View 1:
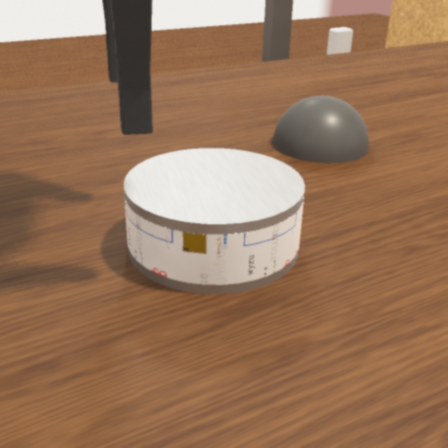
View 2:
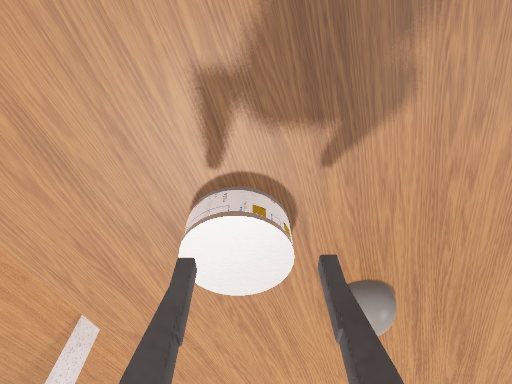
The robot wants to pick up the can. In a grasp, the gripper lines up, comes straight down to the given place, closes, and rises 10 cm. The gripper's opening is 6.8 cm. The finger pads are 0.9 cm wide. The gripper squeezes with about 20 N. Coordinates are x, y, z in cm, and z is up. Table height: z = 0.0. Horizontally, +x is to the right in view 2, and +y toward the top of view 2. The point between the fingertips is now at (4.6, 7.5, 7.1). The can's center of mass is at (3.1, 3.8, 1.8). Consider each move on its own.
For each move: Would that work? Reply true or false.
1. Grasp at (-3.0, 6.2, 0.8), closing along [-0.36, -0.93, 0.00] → false
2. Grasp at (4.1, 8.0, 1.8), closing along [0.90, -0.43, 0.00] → false
